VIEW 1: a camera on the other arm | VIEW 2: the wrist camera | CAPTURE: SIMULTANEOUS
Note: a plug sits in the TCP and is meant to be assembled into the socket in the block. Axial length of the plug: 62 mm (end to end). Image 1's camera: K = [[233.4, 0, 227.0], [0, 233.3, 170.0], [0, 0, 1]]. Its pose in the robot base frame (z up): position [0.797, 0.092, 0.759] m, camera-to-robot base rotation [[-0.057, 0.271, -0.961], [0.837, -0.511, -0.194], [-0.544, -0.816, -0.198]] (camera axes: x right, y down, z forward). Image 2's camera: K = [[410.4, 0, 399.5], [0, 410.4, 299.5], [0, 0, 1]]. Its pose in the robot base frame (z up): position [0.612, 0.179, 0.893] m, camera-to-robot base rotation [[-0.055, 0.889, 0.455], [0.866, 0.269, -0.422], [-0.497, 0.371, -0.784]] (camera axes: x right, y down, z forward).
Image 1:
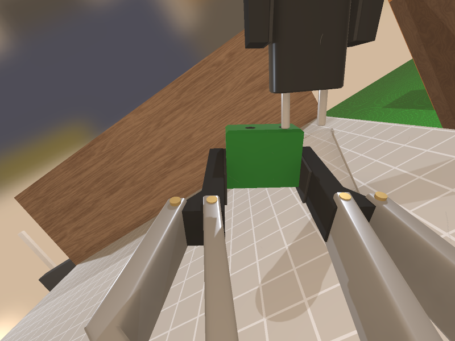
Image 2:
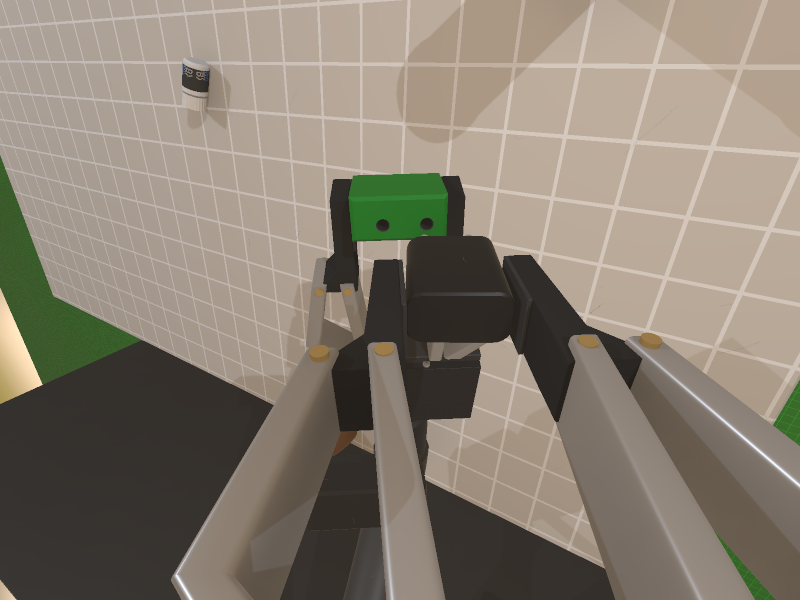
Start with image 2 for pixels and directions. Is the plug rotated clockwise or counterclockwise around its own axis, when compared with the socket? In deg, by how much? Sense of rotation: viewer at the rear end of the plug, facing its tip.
0 deg

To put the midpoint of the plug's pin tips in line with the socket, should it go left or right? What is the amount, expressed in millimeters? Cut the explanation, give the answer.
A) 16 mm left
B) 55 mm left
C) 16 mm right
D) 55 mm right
A

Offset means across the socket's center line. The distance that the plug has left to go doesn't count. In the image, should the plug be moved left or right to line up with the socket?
Left

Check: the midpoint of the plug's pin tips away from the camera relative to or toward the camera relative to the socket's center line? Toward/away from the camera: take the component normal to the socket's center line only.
away

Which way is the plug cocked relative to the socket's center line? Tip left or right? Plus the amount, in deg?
right, 4 deg

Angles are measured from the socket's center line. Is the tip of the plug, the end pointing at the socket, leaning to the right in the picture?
Yes
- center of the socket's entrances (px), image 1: (267, 127)
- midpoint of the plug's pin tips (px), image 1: (303, 126)
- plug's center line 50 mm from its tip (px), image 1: (307, 17)
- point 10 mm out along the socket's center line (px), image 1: (268, 109)
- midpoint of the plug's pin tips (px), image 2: (446, 238)
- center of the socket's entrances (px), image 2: (404, 224)
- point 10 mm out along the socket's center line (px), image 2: (406, 234)
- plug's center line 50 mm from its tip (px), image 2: (456, 299)
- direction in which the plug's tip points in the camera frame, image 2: [0.03, -0.54, 0.84]
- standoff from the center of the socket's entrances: 1 mm
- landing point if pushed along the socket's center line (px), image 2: (445, 237)
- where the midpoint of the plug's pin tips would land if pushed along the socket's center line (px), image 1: (303, 129)

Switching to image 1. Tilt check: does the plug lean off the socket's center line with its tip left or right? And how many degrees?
right, 4 deg
